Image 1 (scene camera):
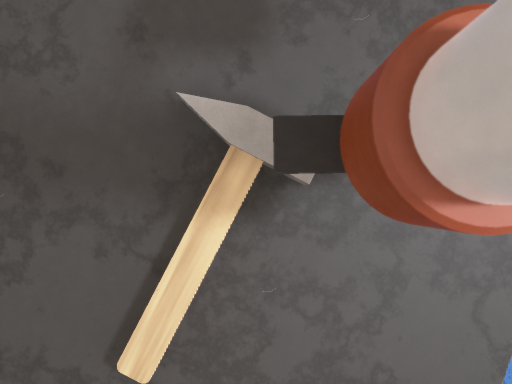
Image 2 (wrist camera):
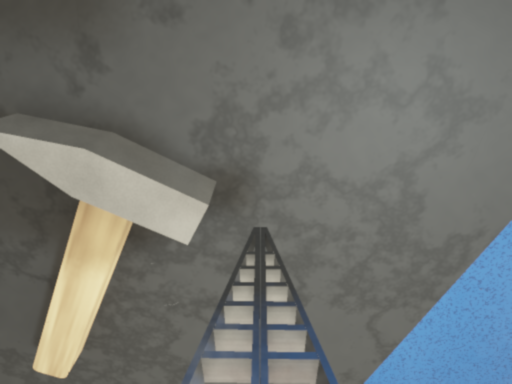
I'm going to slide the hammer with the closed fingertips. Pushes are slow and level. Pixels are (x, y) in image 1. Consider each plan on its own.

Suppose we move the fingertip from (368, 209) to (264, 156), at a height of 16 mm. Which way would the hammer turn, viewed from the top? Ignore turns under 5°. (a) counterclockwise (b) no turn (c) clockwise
b

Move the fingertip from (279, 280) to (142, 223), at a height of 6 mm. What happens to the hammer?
It slides, and turns clockwise by about 35° (seen from above).

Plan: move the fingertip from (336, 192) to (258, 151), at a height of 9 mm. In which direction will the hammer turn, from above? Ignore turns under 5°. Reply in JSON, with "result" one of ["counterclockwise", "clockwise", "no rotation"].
{"result": "no rotation"}

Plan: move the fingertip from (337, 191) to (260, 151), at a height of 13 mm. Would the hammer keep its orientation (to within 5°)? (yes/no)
yes

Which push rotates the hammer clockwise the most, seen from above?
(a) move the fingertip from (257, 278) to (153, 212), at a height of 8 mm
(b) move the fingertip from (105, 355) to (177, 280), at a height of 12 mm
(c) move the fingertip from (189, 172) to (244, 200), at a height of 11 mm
(a)
